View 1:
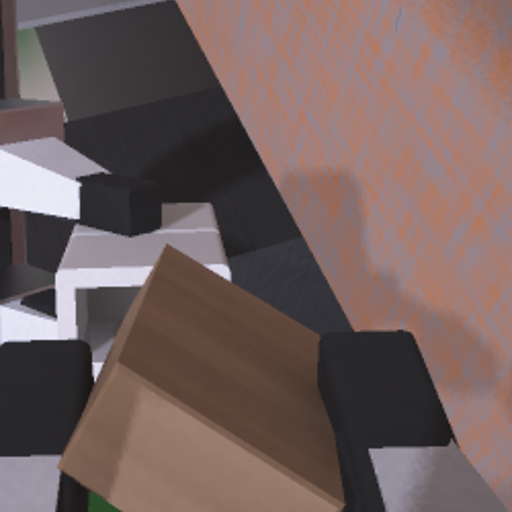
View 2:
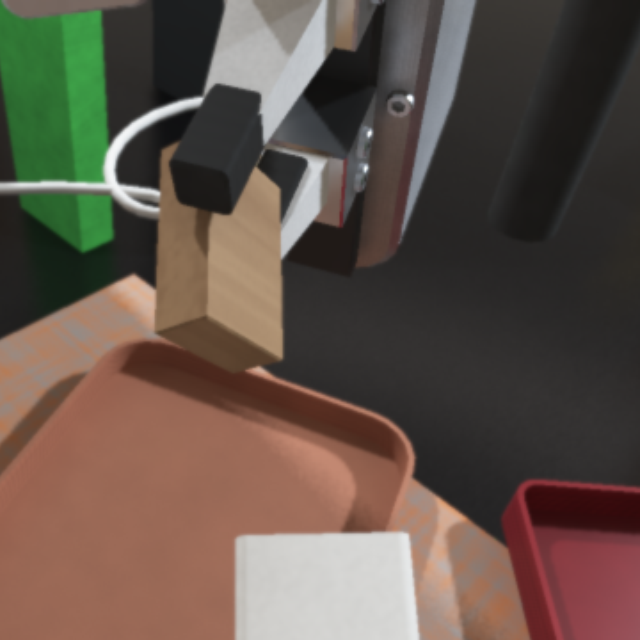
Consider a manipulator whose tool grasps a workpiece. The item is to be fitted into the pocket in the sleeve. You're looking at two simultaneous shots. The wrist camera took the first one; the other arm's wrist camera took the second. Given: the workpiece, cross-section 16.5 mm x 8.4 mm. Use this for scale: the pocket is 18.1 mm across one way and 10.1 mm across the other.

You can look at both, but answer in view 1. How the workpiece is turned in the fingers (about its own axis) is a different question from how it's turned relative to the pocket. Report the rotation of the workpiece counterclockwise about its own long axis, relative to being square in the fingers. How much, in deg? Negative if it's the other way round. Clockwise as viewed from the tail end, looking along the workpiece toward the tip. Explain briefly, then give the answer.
Across its tip, its midline runs from [146, 279] to [296, 371]
Square in the fingers, that would run from [135, 322] to [308, 326]
So it's rolled about 31° clockwise
=> -31

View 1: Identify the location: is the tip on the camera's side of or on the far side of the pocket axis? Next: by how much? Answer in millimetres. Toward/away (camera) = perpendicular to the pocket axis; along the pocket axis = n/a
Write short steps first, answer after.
View 1: tip at [220, 324], pocket at [144, 323]
View 2: tip at [221, 348], pocket at [318, 567]
Let g be the gap along the axis, d the offset away from view 1's camera, and s the offset to the right in view 1
s ≈ 8.4 mm
In view 1 it looks -0.4 mm out along the axis: 0.35 g + 0.93 d - 0.1 s = -0.4
In view 2 it looks 28.1 mm out along the axis: 0.97 g - 0.01 d - 0.24 s = 28.1
Solving: g = 30.9 mm, d = -11.2 mm
=> Camera's side, 11.2 mm

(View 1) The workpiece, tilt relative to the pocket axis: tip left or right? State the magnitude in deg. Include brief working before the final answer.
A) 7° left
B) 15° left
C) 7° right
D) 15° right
Tip at [220, 324]
20 mm back along its center line: [205, 428]
If it were straight, that would be at [240, 426]
The difference has a component of 35.1 px left
At about 13.86 px/mm, that's 35.1 / 13.86 = 2.5 mm
Its tail end leans asin(2.5 / 20) = 7° that way, so its tip points right
=> C

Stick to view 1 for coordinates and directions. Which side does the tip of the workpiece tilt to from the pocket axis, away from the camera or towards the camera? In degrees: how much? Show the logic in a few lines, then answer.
If it were straight, the workpiece would be seen about 21° from end-on
It's seen about 21° from end-on
Its tail end leans 21 - 21 = 0°
=> 0°

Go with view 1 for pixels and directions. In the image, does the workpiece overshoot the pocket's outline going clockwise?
Yes.
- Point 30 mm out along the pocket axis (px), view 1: [138, 437]
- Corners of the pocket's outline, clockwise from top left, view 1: [74, 287], [211, 283], [214, 359], [77, 363]
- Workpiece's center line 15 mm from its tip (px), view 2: [222, 247]
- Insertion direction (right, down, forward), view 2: [0.00, 0.91, -0.42]
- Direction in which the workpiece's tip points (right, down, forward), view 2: [0.00, 0.95, -0.30]
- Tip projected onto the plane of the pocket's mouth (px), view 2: [217, 587]
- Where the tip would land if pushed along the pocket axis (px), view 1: [203, 237]
